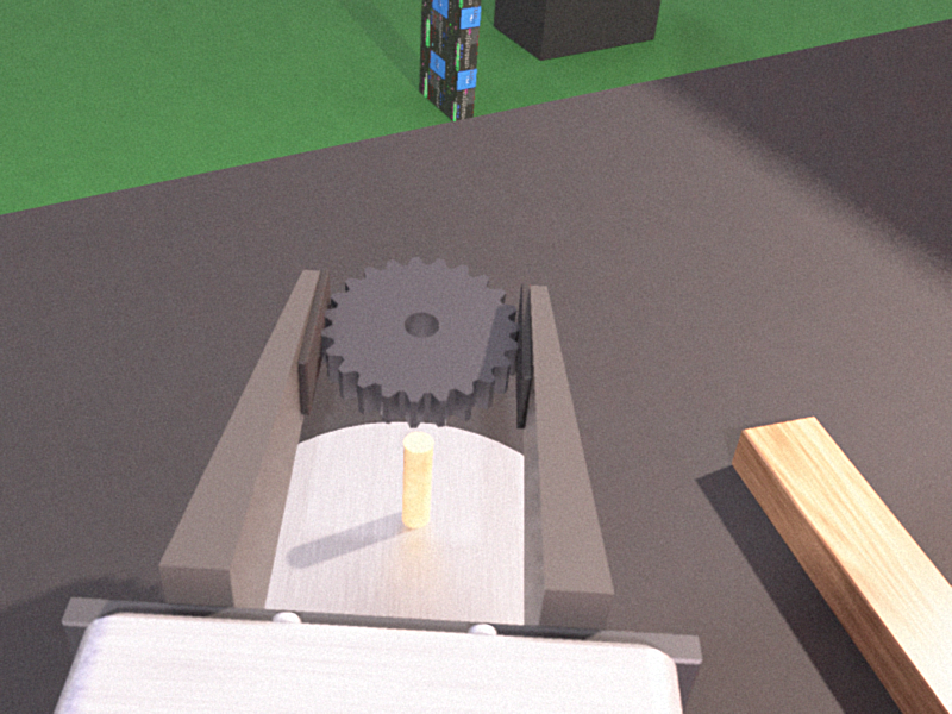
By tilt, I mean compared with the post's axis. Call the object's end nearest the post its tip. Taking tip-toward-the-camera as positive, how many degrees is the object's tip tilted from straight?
-8 degrees
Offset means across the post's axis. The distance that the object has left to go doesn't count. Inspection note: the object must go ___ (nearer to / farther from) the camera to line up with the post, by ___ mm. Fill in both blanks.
Farther from, 5.8 mm
